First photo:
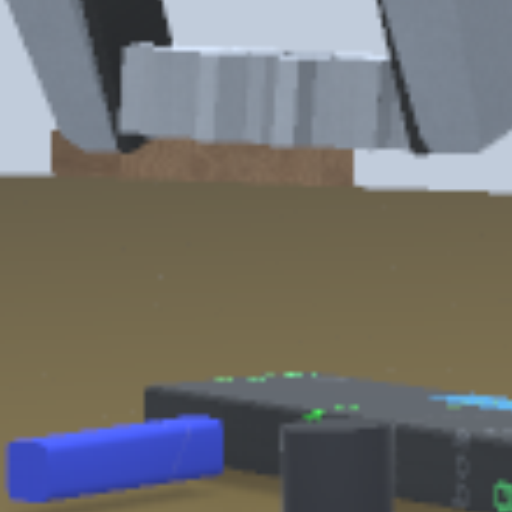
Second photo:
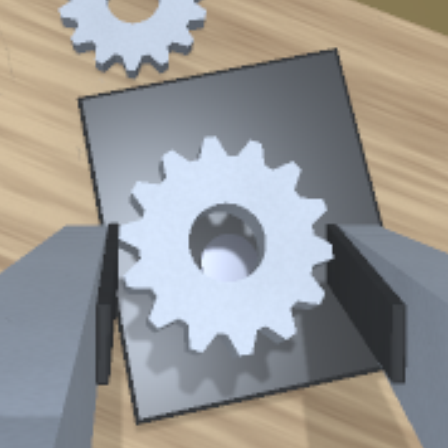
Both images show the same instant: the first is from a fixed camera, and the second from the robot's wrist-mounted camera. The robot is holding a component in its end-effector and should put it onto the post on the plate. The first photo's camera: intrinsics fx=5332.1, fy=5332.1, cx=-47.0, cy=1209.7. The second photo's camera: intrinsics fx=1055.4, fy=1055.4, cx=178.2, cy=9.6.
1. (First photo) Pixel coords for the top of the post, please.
(335, 424)
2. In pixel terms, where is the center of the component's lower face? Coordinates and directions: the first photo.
(299, 140)
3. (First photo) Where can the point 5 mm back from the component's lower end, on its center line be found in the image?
(302, 80)
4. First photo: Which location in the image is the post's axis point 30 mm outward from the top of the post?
(326, 71)
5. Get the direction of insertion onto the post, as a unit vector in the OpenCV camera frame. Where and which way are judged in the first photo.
[0.05, 0.97, 0.24]
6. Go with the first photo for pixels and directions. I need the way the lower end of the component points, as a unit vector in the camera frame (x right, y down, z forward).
[-0.05, 0.97, 0.23]
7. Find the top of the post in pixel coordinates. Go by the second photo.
(229, 262)
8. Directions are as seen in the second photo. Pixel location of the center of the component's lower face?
(220, 250)
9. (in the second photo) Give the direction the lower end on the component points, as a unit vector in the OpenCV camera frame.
[-0.09, 0.37, 0.92]
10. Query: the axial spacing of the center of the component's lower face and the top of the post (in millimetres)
24 mm
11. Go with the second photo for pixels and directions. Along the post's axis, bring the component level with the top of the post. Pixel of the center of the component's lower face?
(211, 263)
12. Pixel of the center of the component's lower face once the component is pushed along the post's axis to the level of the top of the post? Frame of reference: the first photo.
(307, 423)
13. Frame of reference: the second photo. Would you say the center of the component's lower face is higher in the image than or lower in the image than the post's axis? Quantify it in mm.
0 mm
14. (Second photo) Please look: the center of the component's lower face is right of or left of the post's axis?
Left
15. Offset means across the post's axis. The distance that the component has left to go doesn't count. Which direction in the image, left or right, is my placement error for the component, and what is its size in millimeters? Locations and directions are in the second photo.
Left, 3 mm
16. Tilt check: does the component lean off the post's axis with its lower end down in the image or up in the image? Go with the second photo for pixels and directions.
Down
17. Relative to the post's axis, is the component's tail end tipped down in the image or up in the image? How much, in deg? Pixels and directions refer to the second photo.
Up, 4°
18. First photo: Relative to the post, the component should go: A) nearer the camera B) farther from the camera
A
